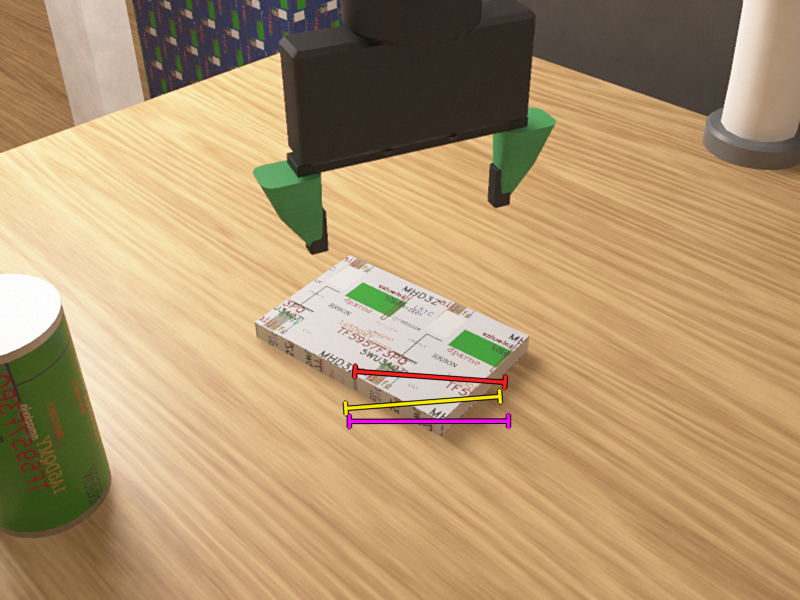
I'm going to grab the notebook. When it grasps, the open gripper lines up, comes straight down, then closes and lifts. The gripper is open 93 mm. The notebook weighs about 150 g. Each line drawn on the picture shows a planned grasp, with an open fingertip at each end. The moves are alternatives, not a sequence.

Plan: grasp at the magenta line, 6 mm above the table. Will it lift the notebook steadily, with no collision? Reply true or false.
false

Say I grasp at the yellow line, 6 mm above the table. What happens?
It slips out as the fingers close.
